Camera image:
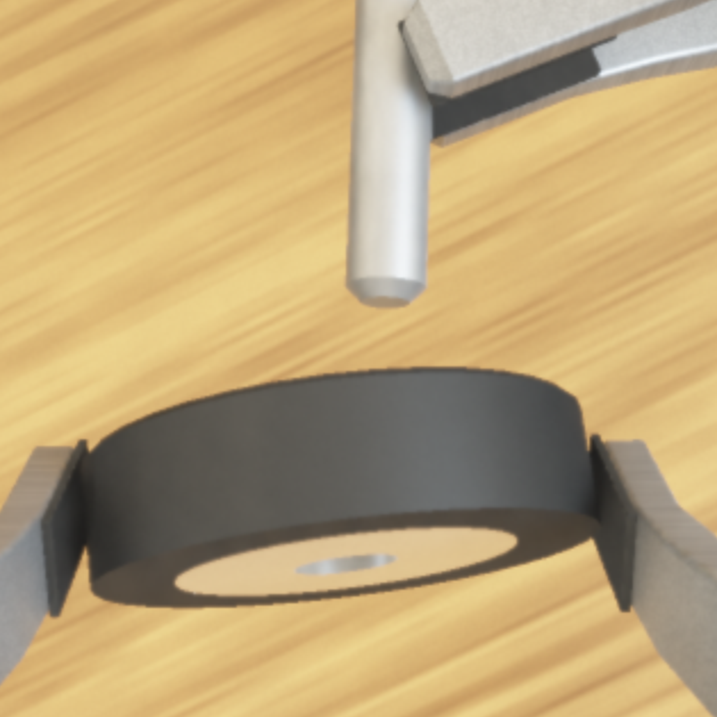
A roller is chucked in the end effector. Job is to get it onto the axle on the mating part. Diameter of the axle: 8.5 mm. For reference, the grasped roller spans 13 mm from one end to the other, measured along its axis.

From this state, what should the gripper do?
Tilt the roller's tail end 9 degrees left and 5 degrees away from the camera, pivoting on its leading end. Move the roller 5.1 mm right and 2.0 mm towards the camera. Then push it straight on.
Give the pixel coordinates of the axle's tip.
(385, 302)
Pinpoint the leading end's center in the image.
(330, 440)
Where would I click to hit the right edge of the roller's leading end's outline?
(576, 411)
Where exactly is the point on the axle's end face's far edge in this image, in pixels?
(384, 308)
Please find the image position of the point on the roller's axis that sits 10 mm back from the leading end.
(342, 535)
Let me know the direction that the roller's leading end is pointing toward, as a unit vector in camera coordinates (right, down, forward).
[-0.12, -0.96, 0.24]
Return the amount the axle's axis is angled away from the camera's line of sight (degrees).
76 degrees
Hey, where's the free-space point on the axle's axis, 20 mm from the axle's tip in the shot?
(378, 493)
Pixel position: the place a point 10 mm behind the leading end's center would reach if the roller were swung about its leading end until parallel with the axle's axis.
(327, 536)
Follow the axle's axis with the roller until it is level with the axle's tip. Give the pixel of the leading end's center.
(335, 305)
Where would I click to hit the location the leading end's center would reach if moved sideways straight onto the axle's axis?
(380, 439)
